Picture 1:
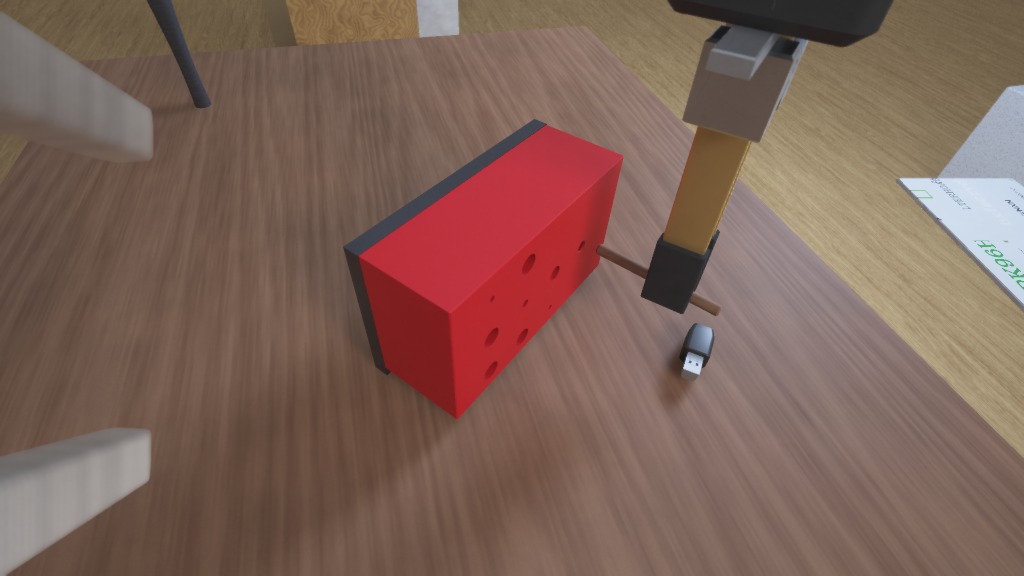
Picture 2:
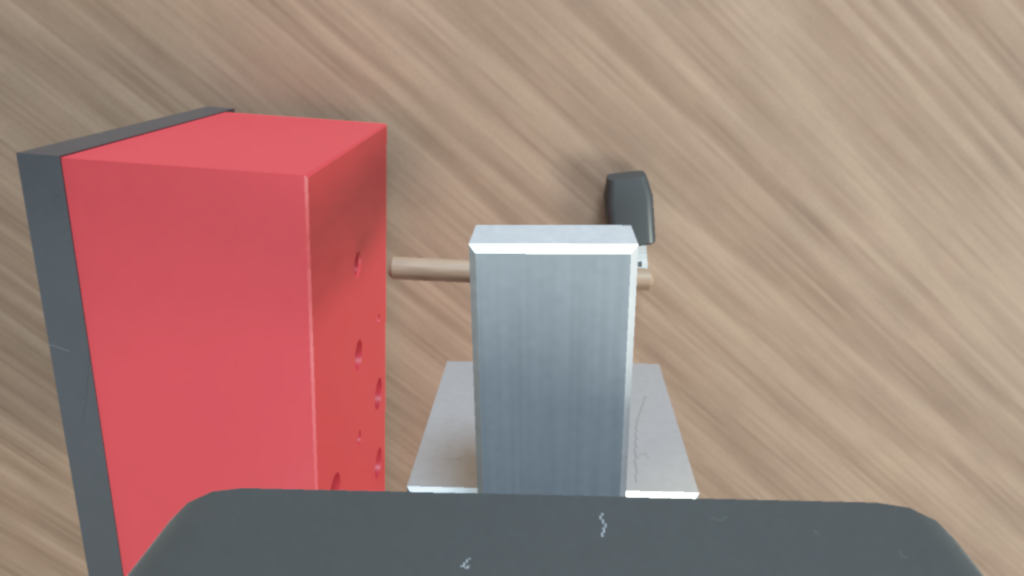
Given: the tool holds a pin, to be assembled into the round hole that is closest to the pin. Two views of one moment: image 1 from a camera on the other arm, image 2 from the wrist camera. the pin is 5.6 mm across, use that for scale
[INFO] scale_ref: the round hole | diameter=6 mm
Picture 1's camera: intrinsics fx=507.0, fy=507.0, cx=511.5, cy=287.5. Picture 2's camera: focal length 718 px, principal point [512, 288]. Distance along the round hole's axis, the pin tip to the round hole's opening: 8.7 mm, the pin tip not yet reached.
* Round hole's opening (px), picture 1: [581, 246]
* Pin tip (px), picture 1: [597, 248]
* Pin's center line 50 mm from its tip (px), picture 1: [688, 295]
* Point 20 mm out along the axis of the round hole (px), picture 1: [615, 263]
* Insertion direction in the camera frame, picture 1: [-0.80, -0.46, 0.38]
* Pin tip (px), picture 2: [389, 267]
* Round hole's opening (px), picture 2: [357, 264]
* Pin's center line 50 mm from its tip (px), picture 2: [589, 277]
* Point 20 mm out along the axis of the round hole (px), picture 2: [436, 270]
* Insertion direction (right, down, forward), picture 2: [-1.00, -0.07, 0.01]
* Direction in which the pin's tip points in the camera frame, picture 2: [-1.00, -0.05, -0.03]
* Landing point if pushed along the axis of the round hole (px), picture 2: [354, 265]
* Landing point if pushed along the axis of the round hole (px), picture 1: [583, 241]
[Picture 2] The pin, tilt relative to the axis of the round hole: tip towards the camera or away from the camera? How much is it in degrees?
Towards, 2.2°
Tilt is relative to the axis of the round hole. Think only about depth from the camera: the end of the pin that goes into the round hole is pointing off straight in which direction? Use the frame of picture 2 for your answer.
Toward the camera
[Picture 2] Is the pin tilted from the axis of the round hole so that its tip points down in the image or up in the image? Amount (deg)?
Down, 1.6°
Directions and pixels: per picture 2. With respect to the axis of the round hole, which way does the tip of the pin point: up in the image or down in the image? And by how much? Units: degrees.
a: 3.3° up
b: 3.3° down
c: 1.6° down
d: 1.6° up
c
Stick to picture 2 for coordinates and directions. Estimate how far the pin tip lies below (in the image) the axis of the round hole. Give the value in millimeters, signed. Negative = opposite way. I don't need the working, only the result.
0.2
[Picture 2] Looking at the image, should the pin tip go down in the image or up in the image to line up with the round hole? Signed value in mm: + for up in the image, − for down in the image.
0.2
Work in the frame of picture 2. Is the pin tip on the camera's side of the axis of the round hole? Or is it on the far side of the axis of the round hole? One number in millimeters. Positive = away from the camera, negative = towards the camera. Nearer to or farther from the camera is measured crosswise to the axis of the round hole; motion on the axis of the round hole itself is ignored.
-3.3
